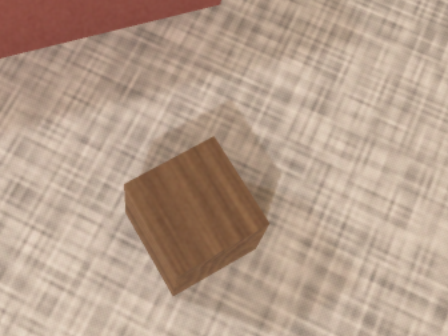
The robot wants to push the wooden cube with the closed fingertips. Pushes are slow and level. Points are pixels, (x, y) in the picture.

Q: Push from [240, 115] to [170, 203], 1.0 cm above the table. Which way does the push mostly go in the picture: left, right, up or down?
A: down

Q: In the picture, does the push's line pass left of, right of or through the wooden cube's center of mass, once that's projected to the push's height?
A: Left of it

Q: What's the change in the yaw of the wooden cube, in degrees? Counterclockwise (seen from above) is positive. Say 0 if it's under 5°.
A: 34
